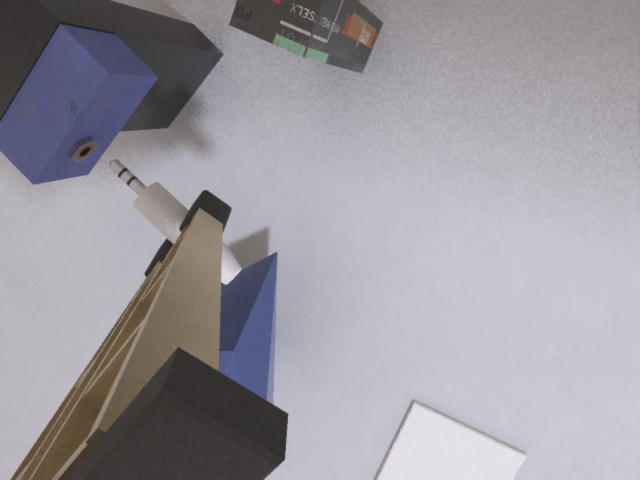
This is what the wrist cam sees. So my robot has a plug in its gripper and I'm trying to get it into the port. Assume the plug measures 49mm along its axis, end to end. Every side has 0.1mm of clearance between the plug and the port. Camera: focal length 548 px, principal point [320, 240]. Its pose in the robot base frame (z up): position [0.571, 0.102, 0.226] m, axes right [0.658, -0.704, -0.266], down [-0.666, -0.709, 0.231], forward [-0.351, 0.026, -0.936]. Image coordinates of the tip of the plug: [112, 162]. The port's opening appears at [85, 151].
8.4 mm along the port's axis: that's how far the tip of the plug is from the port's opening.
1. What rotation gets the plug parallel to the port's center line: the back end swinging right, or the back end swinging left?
Left
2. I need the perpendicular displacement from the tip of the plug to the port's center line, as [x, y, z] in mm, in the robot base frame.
[-3.7, 0.0, 0.2]
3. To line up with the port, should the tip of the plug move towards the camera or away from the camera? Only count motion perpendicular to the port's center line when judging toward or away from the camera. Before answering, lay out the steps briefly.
Tip at [112, 162], port at [85, 151]
Gap along the axis ≈ 8.4 mm
Pushed straight in, it lands at [92, 142]
Its miss has a component of 2.5 px towards the camera
Scale that way ≈ 1.49 px/mm
Offset = 2.5 / 1.49 = 1.7 mm
=> Away
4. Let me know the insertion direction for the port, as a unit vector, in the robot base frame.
[0.00, 1.00, 0.00]
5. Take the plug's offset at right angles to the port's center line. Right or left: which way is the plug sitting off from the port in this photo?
right
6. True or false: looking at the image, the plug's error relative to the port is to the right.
True
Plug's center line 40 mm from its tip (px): [211, 255]
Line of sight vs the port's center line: 66°
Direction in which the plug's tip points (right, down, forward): [-0.73, -0.68, 0.04]
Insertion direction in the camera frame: [-0.70, -0.71, 0.03]
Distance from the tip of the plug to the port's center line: 3.7 mm
